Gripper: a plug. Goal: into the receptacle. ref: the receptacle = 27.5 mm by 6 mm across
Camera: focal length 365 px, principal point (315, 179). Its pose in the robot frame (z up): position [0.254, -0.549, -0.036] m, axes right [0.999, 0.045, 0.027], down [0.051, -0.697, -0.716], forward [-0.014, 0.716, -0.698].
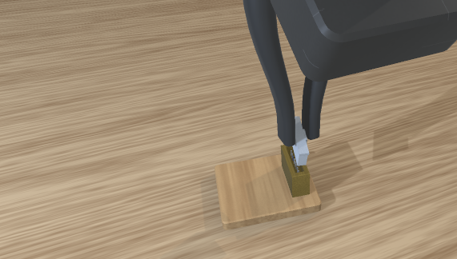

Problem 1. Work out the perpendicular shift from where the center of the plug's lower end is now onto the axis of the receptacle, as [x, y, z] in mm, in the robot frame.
[-2.2, 5.1, 0.0]

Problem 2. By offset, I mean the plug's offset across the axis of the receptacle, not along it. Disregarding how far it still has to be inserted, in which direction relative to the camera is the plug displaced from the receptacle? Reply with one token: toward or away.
toward

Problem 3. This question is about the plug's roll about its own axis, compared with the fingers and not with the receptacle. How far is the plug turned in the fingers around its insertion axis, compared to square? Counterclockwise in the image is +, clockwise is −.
-14°

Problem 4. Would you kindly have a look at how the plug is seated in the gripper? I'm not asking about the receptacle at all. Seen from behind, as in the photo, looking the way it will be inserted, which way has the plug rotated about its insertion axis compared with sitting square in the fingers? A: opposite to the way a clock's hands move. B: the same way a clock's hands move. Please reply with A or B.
B

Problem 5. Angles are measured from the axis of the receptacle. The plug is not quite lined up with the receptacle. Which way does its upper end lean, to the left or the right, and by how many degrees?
To the right, 6°

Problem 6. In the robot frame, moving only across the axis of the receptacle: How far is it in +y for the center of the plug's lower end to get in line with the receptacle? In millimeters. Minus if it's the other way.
5.1

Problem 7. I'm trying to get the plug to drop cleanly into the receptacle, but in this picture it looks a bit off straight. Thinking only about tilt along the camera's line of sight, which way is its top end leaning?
Toward the camera

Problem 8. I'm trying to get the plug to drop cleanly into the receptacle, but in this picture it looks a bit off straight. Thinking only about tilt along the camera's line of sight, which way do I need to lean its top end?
Away from the camera

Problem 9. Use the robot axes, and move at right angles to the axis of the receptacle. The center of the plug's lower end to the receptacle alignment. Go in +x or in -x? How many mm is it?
-x, 2.2 mm
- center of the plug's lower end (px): (297, 148)
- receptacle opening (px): (294, 158)
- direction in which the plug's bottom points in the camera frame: [-0.14, 0.51, 0.85]
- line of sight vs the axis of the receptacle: 49 degrees

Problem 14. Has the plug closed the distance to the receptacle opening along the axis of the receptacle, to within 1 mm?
no
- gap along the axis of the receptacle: 13.6 mm
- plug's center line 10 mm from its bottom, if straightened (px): (297, 135)
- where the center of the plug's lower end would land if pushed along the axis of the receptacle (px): (297, 163)
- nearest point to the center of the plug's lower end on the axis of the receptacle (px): (294, 142)
